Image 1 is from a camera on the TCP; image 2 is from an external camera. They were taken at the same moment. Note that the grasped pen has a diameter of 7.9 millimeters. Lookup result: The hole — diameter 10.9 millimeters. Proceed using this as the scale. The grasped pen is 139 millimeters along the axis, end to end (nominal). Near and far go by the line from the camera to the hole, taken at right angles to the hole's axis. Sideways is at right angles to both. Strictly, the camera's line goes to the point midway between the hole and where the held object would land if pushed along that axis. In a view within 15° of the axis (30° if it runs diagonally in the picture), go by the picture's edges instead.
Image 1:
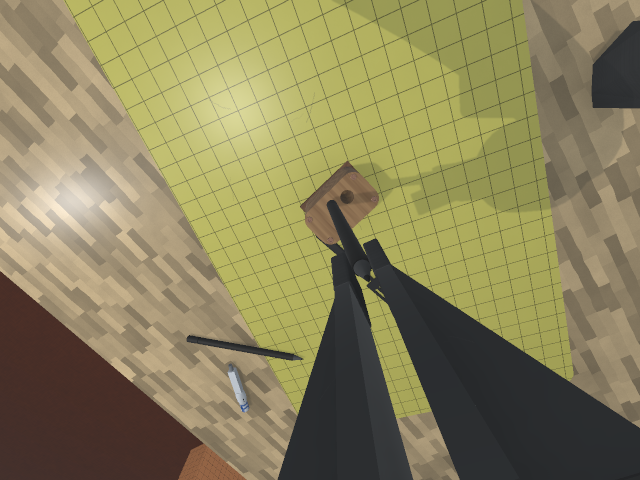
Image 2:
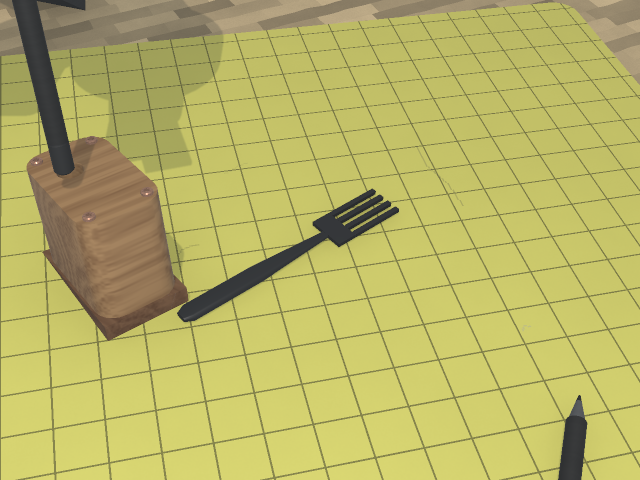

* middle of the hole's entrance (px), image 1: [347, 197]
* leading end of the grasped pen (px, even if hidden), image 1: [331, 204]
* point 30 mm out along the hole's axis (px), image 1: [351, 204]
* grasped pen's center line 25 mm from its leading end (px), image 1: [335, 211]
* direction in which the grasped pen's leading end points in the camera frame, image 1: [-0.06, -0.30, 0.95]
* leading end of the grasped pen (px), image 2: [64, 171]
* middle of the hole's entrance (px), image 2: [70, 170]
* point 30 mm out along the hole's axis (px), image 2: [53, 105]
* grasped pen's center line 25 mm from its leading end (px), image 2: [51, 113]
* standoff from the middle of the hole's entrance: 0.0087 m
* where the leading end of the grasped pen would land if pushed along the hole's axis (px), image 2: [69, 189]
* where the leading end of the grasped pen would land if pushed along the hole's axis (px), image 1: [331, 202]
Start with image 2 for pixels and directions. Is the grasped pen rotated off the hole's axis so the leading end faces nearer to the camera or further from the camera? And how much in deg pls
2 degrees nearer
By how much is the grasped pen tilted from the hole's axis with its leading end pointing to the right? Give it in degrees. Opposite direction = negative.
-1
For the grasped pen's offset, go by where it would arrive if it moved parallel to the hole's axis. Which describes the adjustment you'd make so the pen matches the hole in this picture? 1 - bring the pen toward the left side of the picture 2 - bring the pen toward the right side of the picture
2
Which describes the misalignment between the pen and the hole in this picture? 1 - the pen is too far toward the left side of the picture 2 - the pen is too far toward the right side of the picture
1
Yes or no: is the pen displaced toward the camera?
Yes
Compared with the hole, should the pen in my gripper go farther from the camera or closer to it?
It should go farther from the camera.
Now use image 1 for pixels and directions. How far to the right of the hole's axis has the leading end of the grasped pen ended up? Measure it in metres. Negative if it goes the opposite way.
-0.0128
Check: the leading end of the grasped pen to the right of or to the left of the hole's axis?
left
